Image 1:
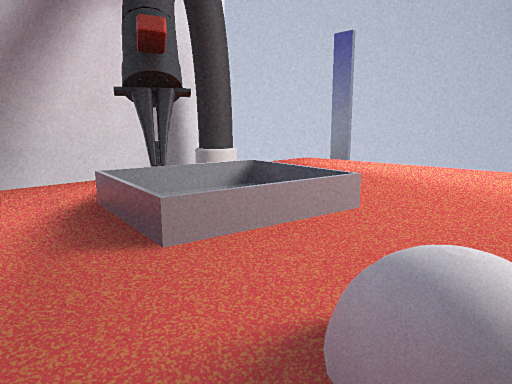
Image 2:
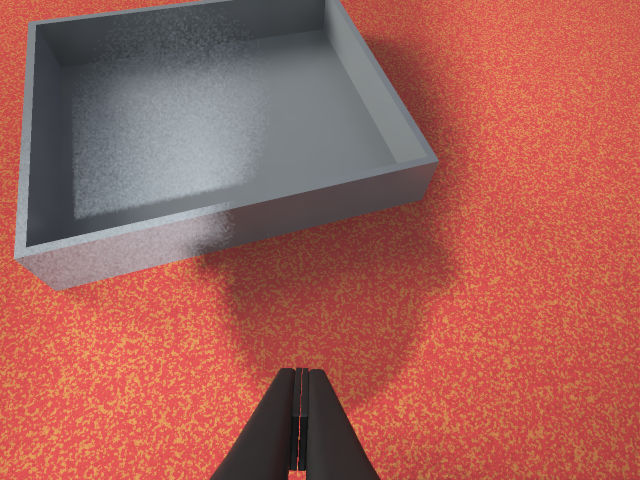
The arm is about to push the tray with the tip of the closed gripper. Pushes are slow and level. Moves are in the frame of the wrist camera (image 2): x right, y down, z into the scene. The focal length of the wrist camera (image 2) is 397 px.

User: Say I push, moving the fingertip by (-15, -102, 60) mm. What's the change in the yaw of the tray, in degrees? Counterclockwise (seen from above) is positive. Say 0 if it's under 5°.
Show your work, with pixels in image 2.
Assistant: The push goes from (301, 388) to (277, 142).
In image 2, it goes mostly up.
The center of mass is at (221, 117). Projected to the push's height, it's at (218, 103).
The push's line passes right of the center of mass.
Pushing up, right of the center of mass, turns it counterclockwise.
Answer: 10

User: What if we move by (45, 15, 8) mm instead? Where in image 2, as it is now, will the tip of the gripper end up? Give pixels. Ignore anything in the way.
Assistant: (420, 420)

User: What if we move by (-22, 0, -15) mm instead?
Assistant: (230, 406)

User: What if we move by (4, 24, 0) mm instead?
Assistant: (311, 456)

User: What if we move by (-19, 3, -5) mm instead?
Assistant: (245, 404)

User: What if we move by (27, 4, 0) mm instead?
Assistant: (376, 400)
